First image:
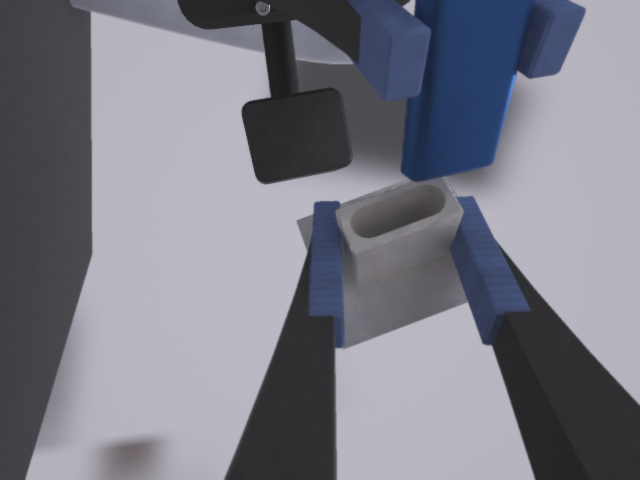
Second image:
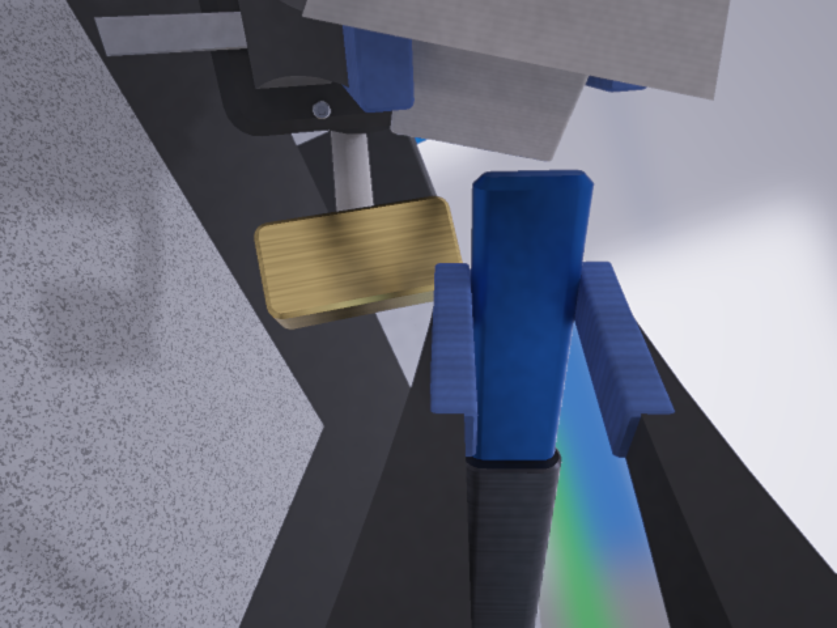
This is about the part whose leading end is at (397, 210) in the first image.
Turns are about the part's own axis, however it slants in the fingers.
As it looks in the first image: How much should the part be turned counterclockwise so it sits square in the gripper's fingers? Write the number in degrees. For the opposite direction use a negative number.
-18
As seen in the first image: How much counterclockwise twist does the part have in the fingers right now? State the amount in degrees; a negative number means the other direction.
18
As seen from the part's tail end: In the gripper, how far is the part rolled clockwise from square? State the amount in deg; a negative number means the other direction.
18
